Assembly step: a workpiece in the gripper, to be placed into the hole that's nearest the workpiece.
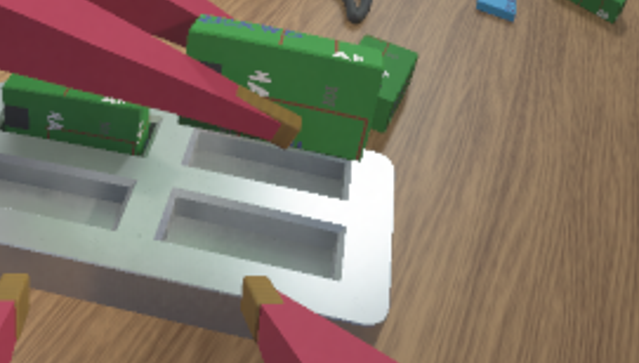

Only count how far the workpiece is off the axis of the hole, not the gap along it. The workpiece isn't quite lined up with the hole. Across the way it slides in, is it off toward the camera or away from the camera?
toward
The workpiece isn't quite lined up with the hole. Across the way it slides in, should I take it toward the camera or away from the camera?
away
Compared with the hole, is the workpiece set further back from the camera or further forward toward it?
Further forward
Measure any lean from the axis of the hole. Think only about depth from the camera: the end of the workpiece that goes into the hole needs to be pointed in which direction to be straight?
Away from the camera
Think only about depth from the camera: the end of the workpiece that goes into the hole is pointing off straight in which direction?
Toward the camera
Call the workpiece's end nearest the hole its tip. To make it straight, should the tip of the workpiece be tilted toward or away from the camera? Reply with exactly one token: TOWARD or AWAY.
AWAY
